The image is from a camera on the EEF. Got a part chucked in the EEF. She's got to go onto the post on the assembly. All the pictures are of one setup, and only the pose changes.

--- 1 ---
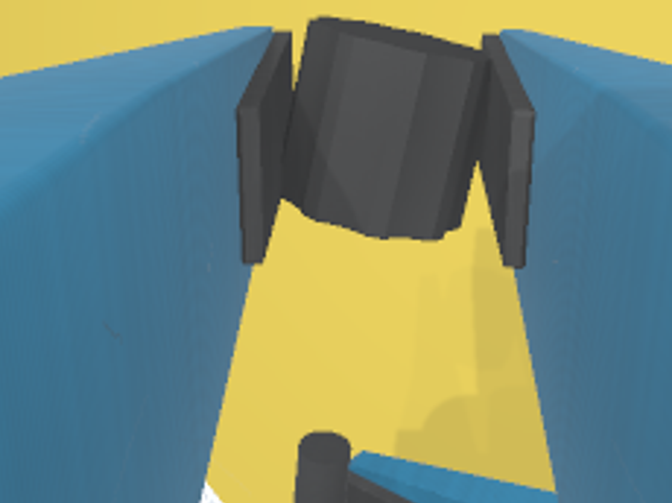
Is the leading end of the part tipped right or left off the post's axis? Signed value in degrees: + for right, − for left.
-6
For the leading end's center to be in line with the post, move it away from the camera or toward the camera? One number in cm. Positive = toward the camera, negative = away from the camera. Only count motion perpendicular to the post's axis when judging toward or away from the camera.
0.54
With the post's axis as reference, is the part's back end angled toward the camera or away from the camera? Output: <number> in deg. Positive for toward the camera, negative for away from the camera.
-5

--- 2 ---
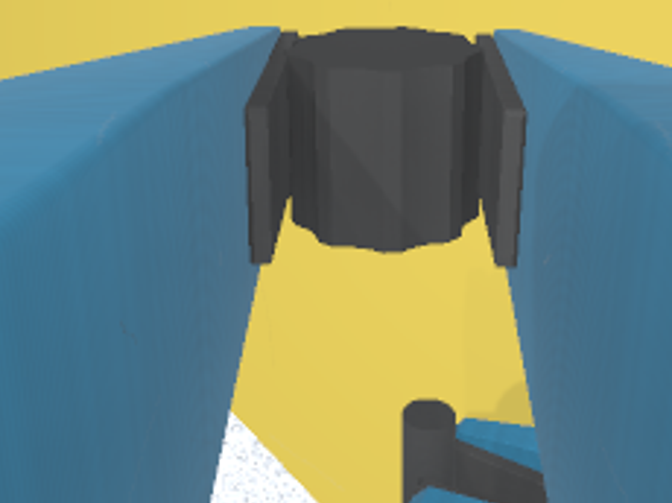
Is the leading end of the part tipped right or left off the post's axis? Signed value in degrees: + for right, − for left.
0
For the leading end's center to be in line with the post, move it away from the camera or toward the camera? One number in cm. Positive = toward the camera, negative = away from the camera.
0.70
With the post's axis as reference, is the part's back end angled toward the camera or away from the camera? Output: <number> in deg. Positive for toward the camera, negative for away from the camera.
2

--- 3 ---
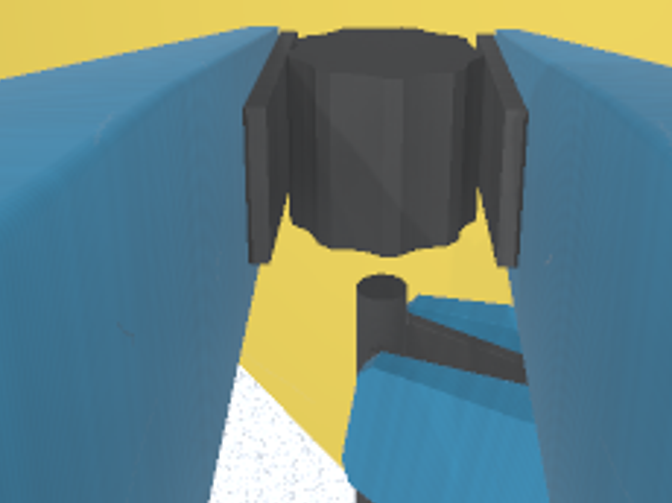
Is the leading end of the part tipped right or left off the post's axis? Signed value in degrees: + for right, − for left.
0
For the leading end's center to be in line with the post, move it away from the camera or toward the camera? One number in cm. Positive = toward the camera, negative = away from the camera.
0.00
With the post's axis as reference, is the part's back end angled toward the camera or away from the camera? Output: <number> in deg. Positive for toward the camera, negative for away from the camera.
0

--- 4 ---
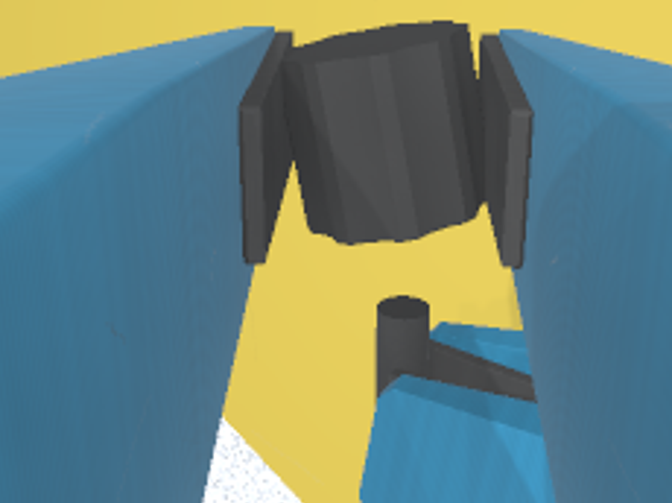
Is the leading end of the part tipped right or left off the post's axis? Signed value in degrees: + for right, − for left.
11
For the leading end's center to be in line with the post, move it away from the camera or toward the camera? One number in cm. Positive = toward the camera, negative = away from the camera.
0.28

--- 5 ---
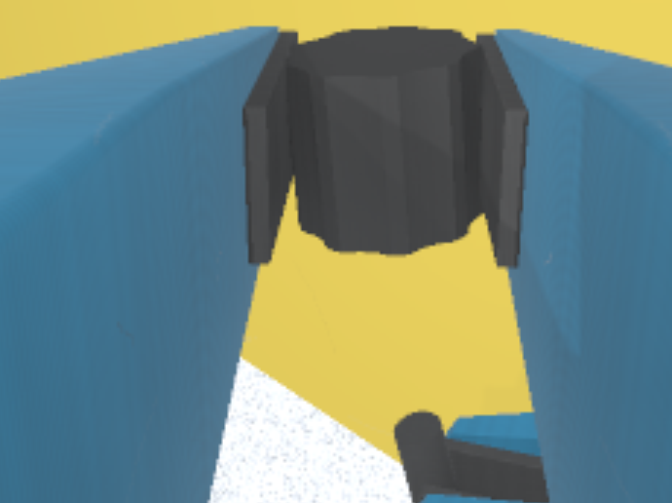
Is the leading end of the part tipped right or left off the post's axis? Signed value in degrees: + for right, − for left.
-9
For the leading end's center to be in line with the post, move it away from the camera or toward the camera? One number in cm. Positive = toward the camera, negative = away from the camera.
0.08

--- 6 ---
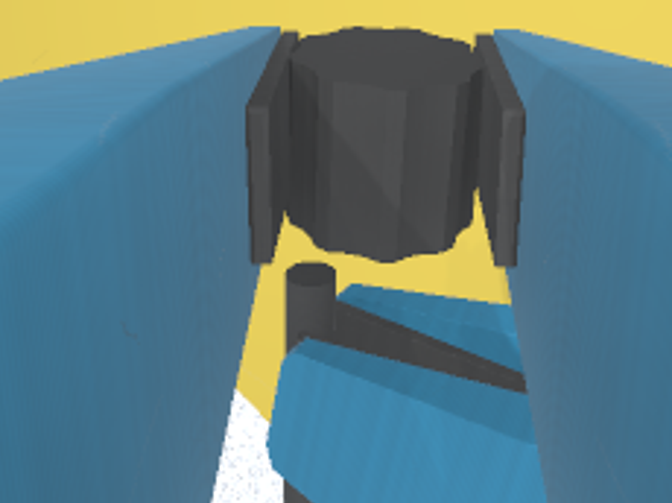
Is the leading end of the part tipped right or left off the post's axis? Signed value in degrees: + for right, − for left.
-1
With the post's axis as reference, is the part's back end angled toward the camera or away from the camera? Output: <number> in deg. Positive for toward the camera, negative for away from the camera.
3
